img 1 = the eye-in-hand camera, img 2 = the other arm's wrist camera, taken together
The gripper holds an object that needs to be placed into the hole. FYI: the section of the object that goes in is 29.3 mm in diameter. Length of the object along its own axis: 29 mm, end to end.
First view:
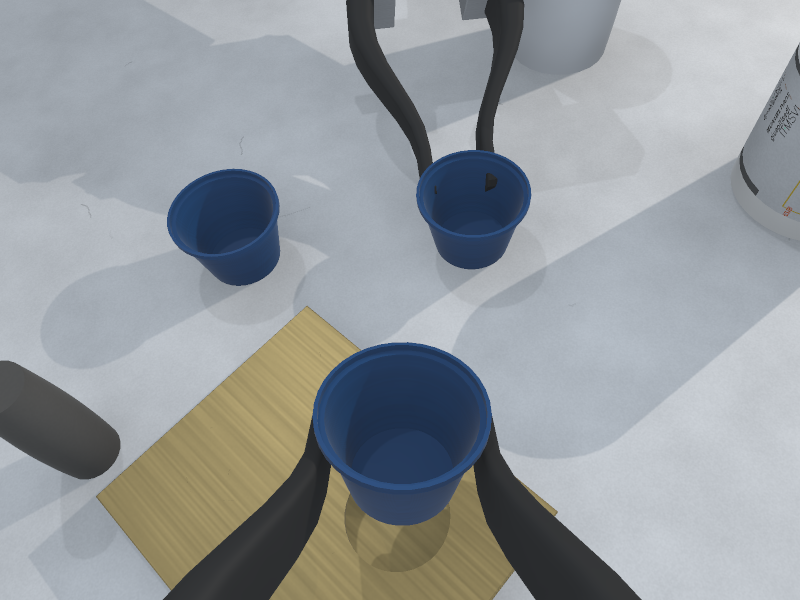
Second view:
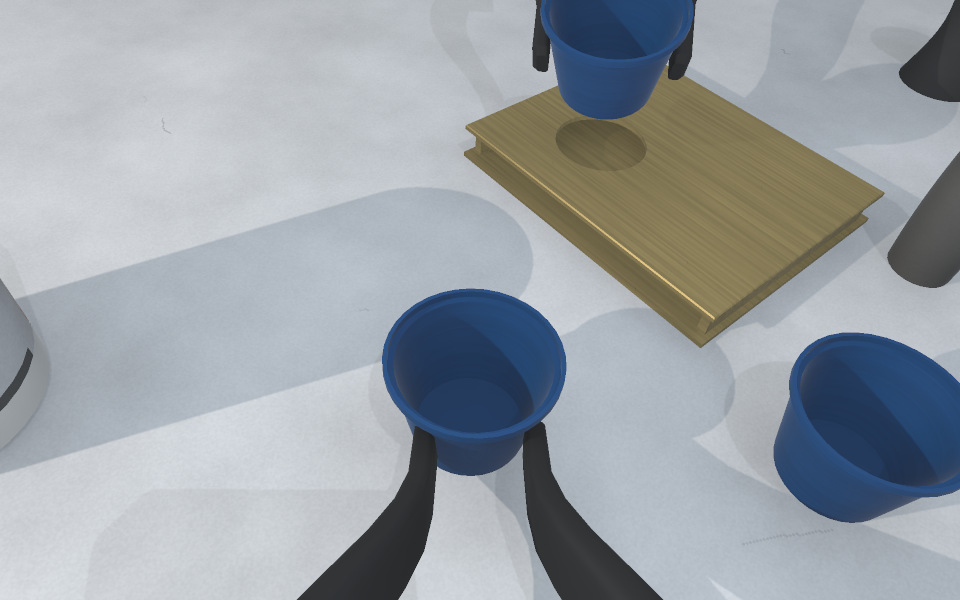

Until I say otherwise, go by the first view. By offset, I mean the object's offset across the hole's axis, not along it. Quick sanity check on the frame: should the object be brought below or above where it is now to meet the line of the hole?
Below
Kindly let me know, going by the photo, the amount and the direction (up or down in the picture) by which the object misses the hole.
Up, 5 mm
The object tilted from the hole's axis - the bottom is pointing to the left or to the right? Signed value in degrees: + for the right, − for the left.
-4
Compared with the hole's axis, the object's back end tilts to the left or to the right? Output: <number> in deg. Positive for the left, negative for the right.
-4
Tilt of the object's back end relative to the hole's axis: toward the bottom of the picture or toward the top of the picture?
Up
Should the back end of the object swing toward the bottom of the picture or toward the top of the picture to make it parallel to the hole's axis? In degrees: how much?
14° down
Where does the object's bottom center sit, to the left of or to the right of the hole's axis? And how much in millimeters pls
3 mm right
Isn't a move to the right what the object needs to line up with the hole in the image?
No
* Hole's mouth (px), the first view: (397, 514)
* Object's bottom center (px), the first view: (402, 473)
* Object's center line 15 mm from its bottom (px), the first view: (402, 442)
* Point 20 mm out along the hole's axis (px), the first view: (391, 498)
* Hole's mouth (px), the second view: (601, 142)
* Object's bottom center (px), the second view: (605, 83)
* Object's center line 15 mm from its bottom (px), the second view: (610, 46)
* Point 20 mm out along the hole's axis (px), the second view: (612, 91)
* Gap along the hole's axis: 25 mm
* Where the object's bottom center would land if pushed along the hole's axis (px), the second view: (590, 149)
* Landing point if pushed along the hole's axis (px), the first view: (408, 497)
